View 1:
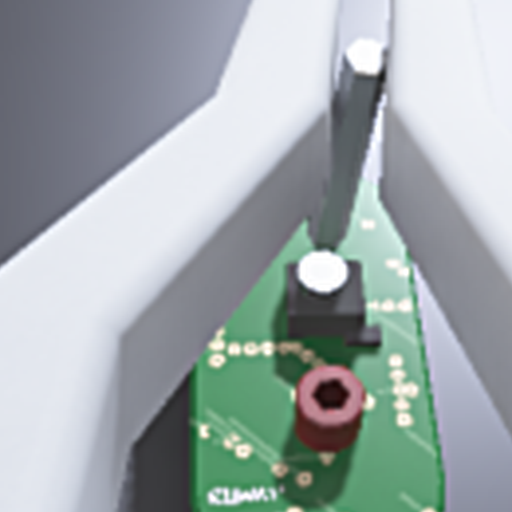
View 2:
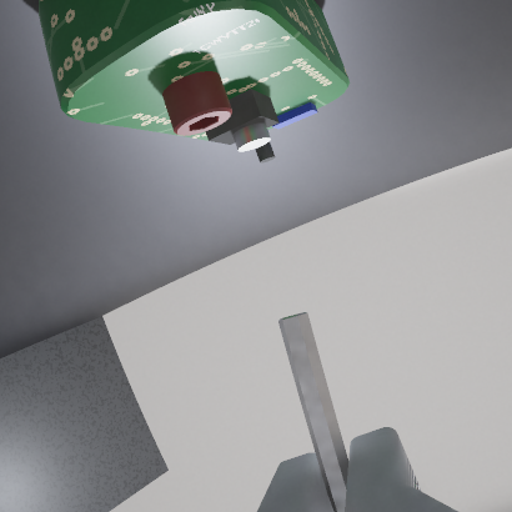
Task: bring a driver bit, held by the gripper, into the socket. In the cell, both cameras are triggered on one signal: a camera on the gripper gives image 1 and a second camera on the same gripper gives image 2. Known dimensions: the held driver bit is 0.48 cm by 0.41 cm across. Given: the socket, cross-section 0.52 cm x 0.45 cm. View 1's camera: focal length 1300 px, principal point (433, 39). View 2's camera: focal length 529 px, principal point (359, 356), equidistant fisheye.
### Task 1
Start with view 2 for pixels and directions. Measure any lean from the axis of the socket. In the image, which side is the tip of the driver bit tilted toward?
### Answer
Right
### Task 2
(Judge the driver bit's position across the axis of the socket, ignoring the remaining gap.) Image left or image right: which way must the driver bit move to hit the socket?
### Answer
Image left
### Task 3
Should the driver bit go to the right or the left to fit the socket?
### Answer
It should go to the left.
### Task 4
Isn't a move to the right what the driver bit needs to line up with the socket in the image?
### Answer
No
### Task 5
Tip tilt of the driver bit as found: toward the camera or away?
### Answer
As found, the tip is tilted 6° away from the camera.
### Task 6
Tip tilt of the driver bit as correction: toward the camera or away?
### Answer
As correction, the tip should be tilted 6° toward the camera.
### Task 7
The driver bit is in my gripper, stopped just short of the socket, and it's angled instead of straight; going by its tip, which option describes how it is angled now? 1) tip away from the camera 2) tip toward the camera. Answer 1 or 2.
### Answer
1
